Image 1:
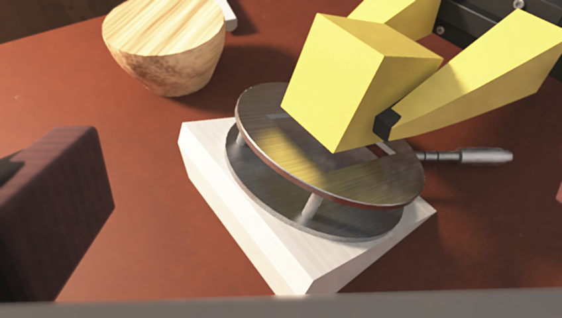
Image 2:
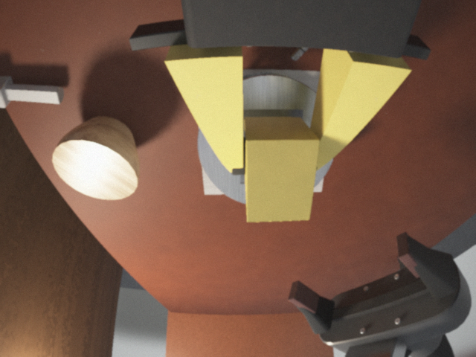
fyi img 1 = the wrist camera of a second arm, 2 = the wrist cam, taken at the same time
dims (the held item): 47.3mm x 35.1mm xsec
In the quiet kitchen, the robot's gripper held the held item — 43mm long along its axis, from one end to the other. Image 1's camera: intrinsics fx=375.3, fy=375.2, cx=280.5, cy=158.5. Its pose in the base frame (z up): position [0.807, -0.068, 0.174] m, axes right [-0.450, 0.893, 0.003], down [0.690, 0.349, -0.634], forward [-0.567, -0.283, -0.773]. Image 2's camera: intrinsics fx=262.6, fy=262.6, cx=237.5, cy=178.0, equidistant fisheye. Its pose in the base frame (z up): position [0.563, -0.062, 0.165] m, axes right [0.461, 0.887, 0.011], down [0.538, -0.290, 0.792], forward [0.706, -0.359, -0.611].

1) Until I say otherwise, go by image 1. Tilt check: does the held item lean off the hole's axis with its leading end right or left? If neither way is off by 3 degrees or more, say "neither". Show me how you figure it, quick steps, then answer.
Leading end at (339, 123)
30 mm back along its center line: (368, 65)
If it were straight, that would be at (369, 65)
The difference has a component of 0.2 px left
At about 2.35 px/mm, that's 0.2 / 2.35 = 0.1 mm
Its back end leans asin(0.1 / 30) = 0° that way
=> neither
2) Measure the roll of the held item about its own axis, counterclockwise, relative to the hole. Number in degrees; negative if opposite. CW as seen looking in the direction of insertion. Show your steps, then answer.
Across its leading end, its midline runs from (315, 103) to (366, 145)
Matched to the hole, that would run from (315, 103) to (366, 145)
So it's rolled about 0°
=> 0
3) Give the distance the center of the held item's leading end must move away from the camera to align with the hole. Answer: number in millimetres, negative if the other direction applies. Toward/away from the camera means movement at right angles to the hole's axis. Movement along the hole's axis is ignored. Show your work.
Image 1: leading end at (339, 123), hole at (333, 134)
Image 2: leading end at (271, 151), hole at (270, 148)
Let g be the gap along the axis, d the offset away from image 1's camera, and s the offset to the right in image 1
s ≈ 0.1 mm
In image 1 it looks 6.0 mm out along the axis: 0.9 g + 0.44 d = 6.0
In image 2 it looks 2.4 mm out along the axis: 0.38 g - 0.9 d - 0.2 s = 2.4
Solving: g = 6.6 mm, d = 0.1 mm
=> -0.1
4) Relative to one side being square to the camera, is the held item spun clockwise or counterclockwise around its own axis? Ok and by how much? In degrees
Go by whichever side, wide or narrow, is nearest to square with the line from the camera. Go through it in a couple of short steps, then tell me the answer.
Across its leading end, its midline runs from (315, 103) to (366, 145)
Square to the camera, that would run from (306, 107) to (373, 140)
So it's rolled about 31° clockwise
=> clockwise, 31 degrees
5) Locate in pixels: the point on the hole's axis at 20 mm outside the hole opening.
(351, 99)
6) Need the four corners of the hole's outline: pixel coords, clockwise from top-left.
(265, 114), (338, 107), (395, 153), (326, 172)
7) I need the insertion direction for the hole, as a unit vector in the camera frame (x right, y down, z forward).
[-0.34, 0.77, 0.54]
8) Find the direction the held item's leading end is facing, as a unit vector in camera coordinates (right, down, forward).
[-0.33, 0.77, 0.54]
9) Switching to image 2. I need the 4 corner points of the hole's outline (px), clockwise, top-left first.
(238, 109), (303, 109), (297, 182), (240, 184)
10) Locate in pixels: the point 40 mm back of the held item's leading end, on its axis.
(280, 181)
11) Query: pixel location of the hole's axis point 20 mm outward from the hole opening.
(274, 160)
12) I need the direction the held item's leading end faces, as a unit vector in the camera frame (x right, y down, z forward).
[0.00, -0.47, 0.88]
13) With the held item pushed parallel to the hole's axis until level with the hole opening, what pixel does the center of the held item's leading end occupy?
(270, 148)
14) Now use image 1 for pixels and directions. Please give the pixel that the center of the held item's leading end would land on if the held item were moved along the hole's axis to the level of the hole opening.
(333, 134)
